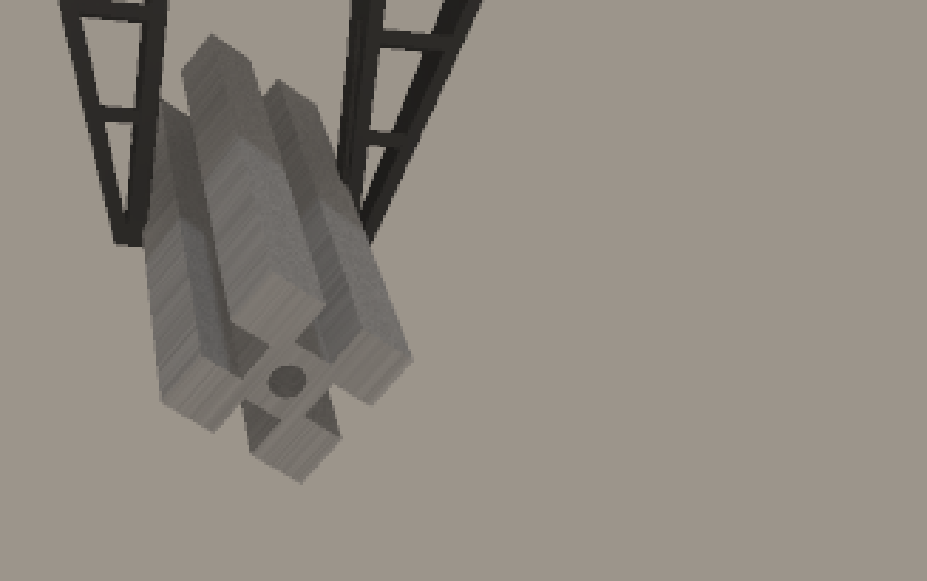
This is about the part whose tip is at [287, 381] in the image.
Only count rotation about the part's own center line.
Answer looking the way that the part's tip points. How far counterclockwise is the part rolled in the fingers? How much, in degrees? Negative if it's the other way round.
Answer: 29

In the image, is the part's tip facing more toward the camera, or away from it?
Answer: toward
